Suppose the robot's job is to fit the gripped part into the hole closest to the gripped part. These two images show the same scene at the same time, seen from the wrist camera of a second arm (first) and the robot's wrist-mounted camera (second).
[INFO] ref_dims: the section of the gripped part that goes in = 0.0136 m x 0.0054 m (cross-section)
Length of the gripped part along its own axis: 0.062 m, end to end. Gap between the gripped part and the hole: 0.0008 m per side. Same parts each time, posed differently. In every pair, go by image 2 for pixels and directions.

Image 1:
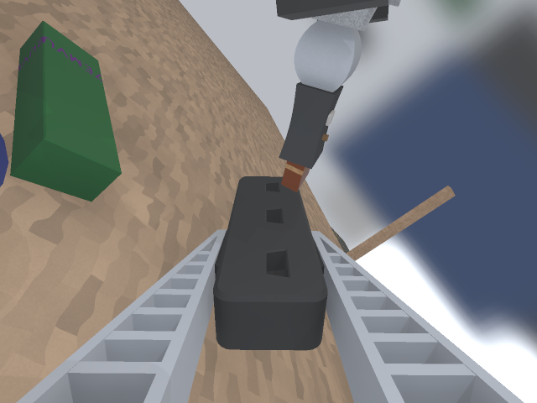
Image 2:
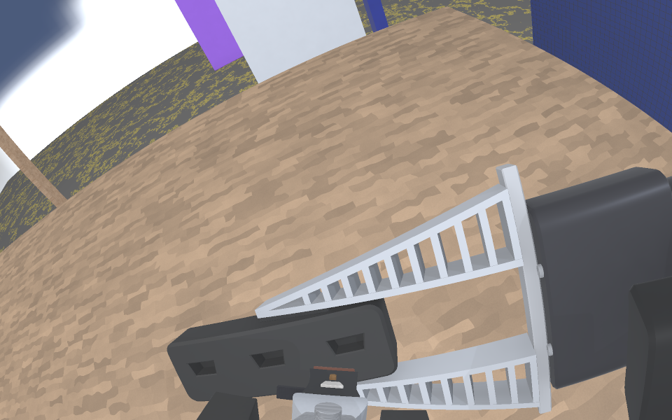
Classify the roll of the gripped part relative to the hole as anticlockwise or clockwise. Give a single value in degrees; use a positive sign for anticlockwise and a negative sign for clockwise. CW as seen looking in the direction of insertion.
-20.0

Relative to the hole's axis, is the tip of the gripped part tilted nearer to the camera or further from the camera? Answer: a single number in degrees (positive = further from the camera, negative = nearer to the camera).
13.5
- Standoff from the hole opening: 29.3 mm

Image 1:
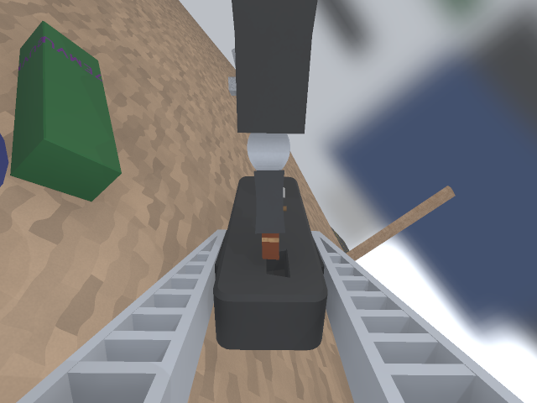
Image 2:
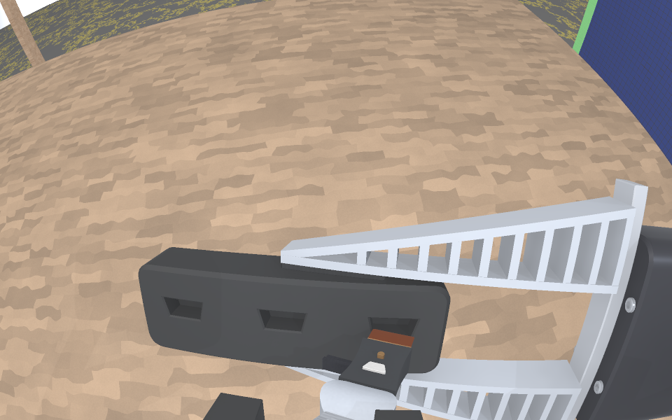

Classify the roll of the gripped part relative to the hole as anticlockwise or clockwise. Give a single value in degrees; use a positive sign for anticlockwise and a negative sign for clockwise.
-0.2
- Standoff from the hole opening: 3.0 mm

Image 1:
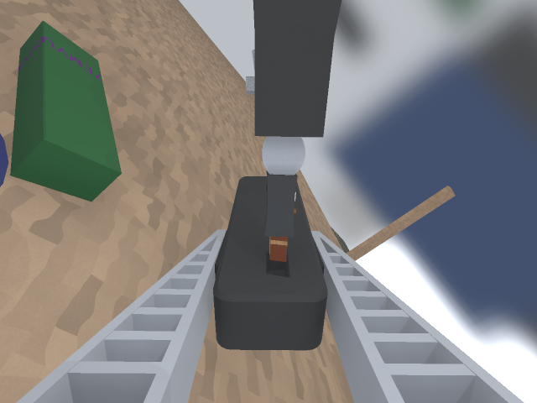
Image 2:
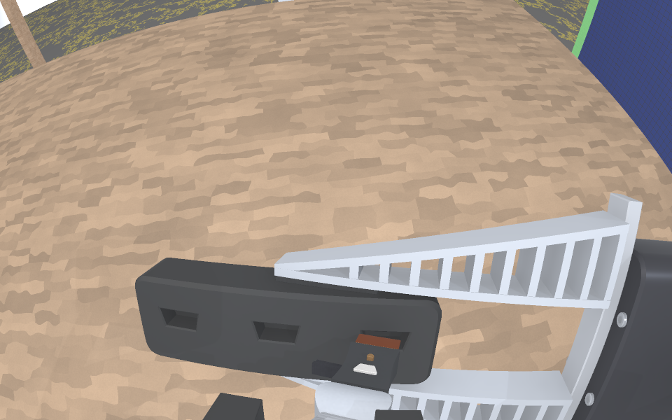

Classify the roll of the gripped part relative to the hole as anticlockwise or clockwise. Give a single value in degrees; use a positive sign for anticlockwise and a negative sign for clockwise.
0.0

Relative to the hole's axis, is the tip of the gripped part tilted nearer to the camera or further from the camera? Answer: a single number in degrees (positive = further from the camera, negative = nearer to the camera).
3.0
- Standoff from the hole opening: 1.6 mm

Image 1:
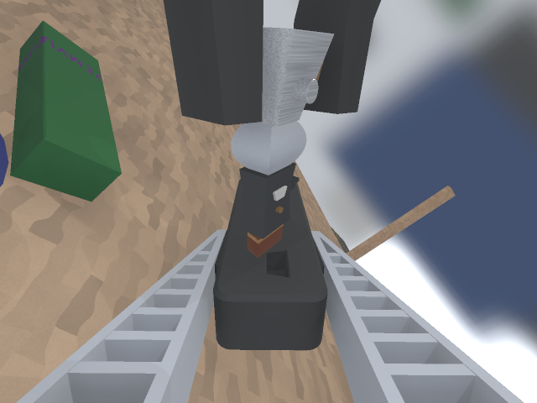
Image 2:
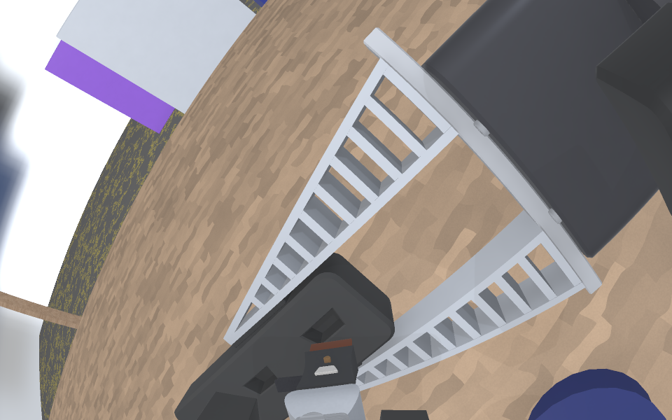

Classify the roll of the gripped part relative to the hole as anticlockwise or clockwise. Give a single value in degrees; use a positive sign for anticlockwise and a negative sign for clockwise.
-36.1

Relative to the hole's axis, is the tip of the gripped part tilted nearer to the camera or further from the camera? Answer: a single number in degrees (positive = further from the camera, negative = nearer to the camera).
5.1
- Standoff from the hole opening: 6.5 mm

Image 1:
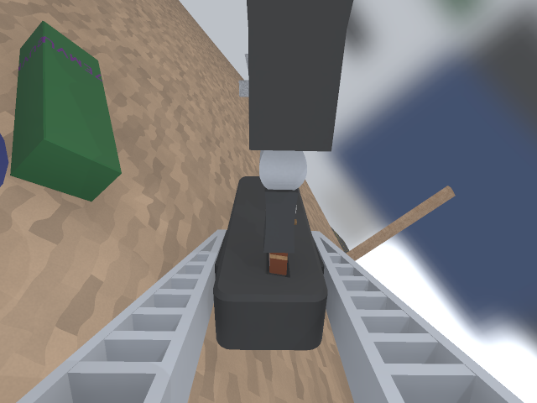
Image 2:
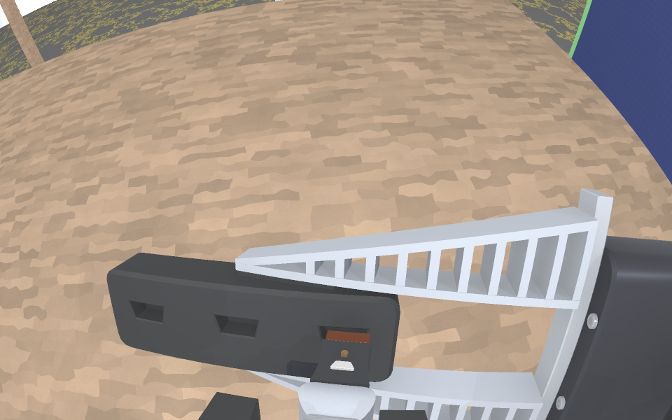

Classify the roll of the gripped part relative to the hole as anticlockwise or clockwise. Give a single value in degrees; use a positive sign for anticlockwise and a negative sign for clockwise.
0.0

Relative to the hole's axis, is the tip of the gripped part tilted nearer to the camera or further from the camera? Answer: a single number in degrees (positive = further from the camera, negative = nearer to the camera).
0.2
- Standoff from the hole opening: 0.4 mm
